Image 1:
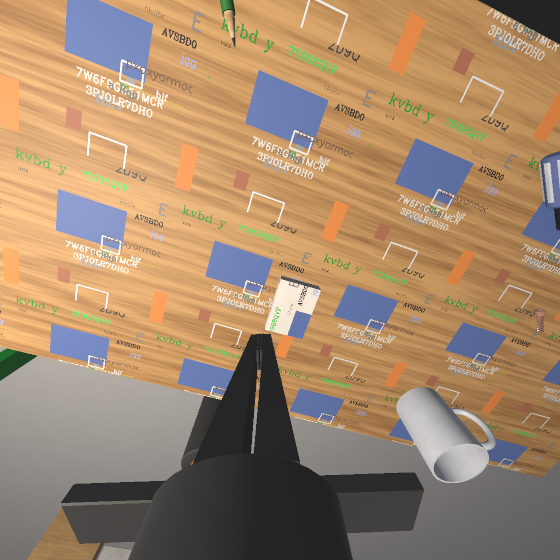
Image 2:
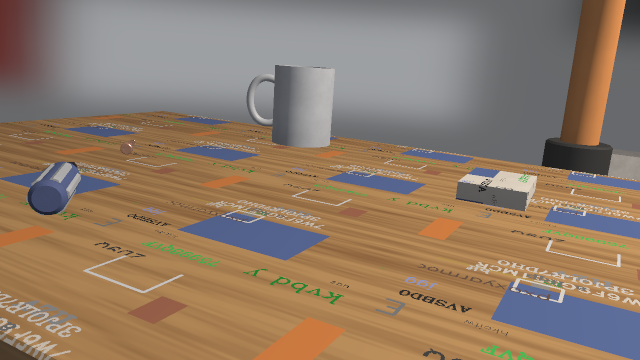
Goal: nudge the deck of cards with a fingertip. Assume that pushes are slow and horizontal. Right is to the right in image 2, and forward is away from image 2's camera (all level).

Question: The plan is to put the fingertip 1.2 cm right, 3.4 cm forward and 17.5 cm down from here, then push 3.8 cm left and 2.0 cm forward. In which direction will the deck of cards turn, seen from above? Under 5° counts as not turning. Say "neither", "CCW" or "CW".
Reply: CW
